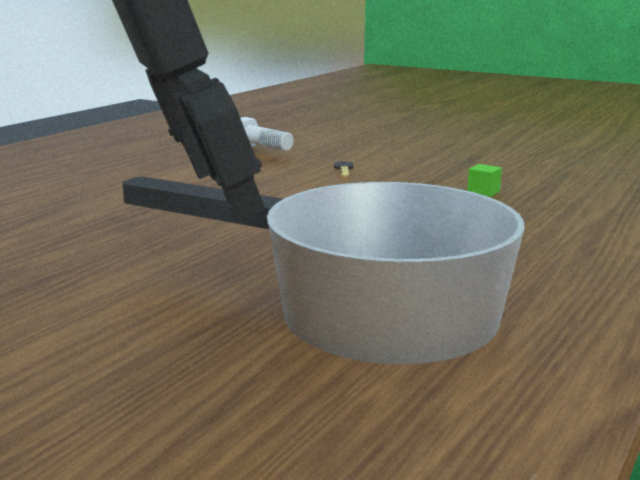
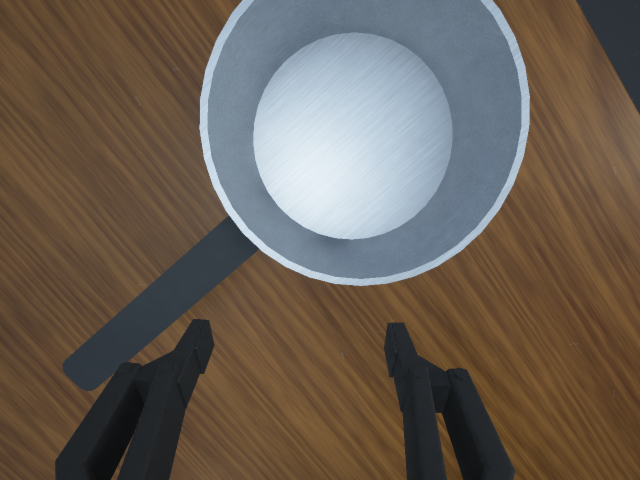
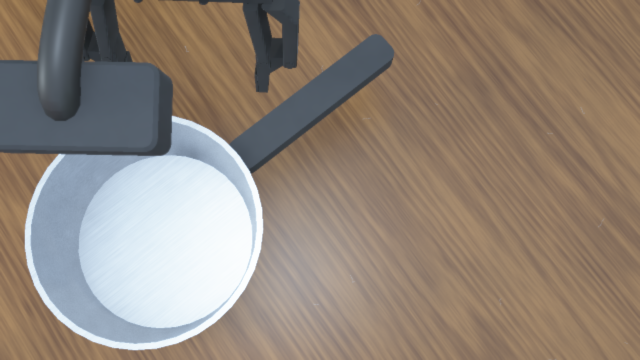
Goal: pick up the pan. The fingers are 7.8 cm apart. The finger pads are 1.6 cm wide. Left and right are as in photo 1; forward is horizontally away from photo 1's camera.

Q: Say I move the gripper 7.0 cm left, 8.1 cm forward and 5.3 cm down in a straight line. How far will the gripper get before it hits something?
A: About 4.2 cm
